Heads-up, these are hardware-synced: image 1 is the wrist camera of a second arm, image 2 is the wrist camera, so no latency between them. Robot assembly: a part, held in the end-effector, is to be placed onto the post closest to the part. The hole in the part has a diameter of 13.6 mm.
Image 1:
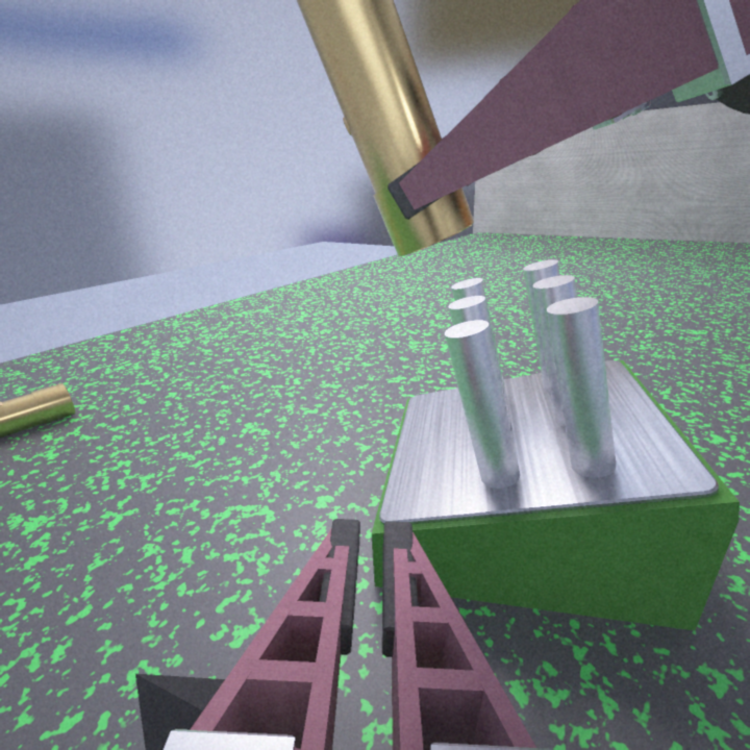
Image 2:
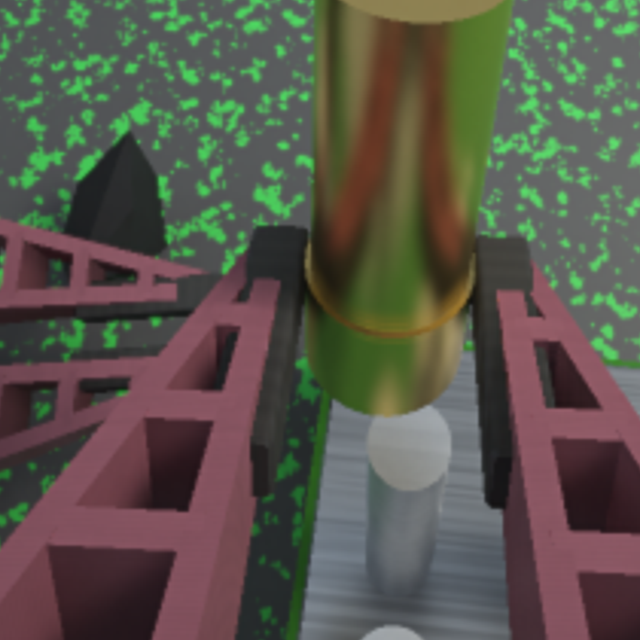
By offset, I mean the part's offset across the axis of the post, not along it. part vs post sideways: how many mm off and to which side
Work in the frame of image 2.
5 mm, left

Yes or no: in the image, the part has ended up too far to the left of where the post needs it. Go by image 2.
Yes

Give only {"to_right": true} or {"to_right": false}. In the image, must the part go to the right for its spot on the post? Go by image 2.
{"to_right": true}

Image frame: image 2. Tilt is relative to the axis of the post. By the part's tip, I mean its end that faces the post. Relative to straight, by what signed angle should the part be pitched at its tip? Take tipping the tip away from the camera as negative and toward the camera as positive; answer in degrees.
-8°

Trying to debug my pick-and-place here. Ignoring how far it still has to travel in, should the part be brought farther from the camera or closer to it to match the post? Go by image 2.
Closer
